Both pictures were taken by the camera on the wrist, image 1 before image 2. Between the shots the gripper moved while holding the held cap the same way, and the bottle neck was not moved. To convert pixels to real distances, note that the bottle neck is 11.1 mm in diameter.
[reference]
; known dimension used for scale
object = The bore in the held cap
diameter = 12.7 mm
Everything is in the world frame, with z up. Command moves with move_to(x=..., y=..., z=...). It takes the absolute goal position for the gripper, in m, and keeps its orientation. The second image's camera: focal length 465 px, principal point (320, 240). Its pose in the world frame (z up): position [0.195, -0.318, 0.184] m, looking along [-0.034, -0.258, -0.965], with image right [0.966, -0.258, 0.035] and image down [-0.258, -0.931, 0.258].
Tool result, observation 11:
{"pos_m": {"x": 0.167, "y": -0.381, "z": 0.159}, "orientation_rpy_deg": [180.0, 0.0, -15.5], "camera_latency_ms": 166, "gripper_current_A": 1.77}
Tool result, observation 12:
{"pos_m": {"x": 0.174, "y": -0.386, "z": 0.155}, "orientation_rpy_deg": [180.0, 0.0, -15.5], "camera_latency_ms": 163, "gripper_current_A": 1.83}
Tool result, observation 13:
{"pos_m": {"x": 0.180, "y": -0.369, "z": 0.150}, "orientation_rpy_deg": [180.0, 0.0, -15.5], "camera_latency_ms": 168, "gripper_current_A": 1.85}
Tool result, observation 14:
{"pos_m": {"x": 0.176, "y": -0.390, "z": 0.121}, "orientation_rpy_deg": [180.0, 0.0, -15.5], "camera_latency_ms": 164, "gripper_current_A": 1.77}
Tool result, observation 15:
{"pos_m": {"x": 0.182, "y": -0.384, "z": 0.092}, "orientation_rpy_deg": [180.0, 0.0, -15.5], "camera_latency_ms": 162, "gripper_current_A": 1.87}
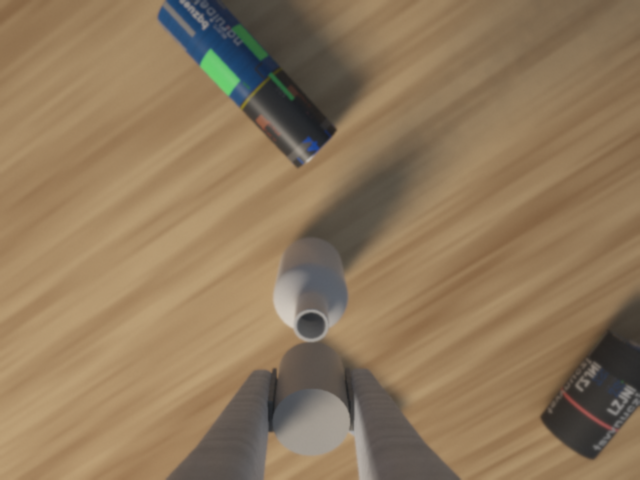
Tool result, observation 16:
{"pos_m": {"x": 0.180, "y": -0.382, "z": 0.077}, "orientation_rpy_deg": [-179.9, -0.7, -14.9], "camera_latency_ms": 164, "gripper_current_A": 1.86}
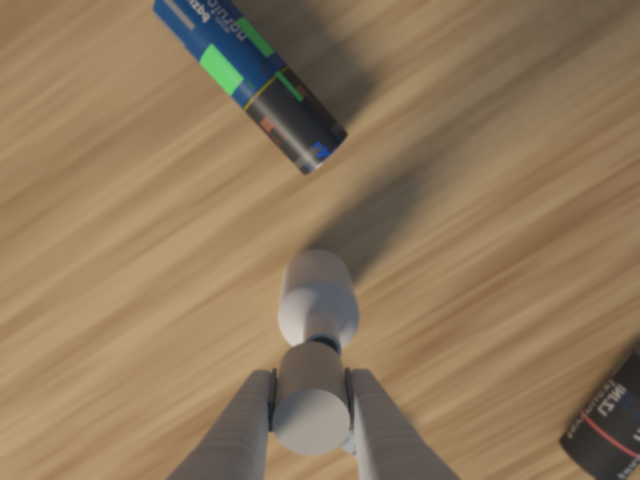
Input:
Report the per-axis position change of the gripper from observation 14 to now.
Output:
{"x": 0.004, "y": 0.008, "z": -0.044}
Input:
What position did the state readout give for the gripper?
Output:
{"x": 0.180, "y": -0.382, "z": 0.077}
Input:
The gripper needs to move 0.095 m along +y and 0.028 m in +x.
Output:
move_to(x=0.208, y=-0.287, z=0.077)
